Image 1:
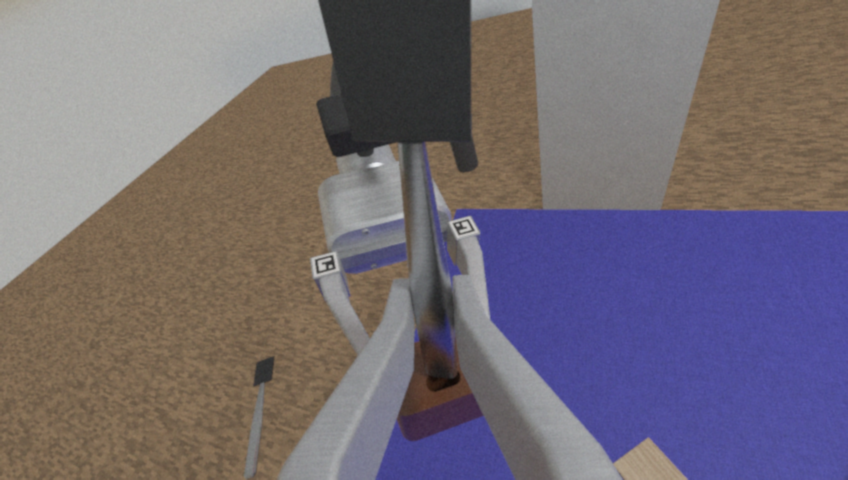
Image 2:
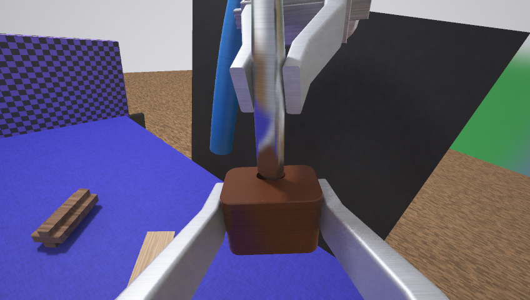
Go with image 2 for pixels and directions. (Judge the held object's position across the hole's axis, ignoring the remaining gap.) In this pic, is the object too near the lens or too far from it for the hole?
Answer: Too near
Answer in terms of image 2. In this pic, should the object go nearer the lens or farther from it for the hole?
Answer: Farther
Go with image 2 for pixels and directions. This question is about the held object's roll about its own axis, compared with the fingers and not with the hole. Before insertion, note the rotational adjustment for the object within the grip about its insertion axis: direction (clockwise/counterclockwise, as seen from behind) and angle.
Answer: Counterclockwise, 13°
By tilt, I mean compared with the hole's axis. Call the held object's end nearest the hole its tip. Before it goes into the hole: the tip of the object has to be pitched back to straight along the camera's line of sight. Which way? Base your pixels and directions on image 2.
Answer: Toward the lens
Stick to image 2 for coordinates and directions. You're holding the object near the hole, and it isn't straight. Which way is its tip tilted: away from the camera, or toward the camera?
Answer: away
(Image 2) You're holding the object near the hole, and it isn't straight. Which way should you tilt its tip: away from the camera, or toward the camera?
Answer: toward
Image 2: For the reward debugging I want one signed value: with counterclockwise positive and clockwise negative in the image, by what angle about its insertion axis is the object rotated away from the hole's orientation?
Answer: -29°
